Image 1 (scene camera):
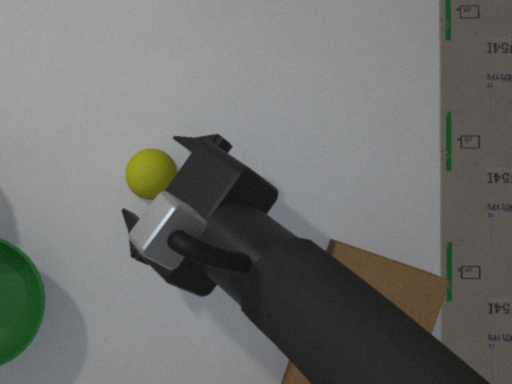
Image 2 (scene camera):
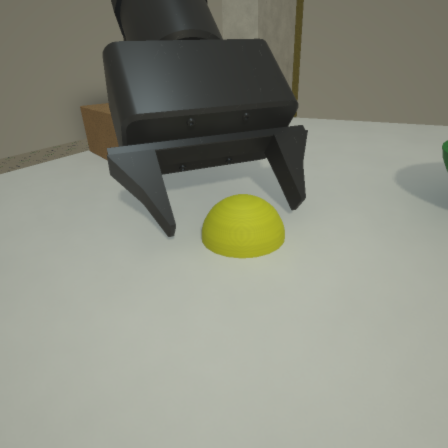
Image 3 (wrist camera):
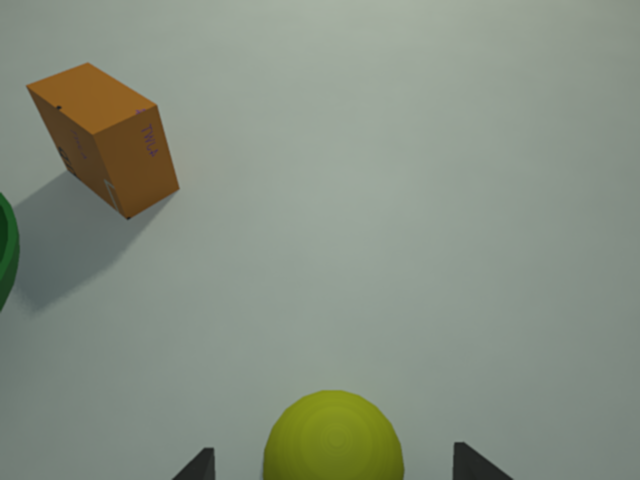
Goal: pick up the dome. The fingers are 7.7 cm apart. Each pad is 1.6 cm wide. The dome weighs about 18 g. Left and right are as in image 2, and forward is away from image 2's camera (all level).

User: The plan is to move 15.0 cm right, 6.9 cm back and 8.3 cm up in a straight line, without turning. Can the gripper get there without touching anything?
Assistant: Yes.
